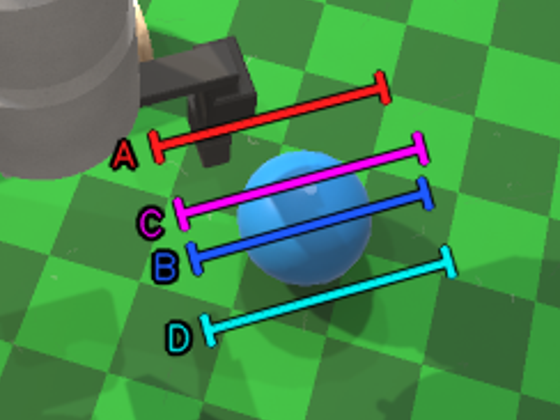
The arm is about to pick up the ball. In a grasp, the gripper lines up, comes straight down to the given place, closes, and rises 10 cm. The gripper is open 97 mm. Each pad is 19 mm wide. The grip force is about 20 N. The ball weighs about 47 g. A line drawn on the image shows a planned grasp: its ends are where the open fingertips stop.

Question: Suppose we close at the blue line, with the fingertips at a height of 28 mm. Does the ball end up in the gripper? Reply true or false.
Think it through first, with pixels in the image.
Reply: Open fingertips: (194, 258) and (425, 193)
Way in: clear.
The fingers overlap it by 25 mm from their tips.
Width at the pads: 53 mm
Once gripped, the pads press on it about 10° from head-on.
Weight: about 47 g
Center of mass: (304, 217), 5 mm horizontally from the middle of where it's gripped
The pads can hold that.
Answer: true
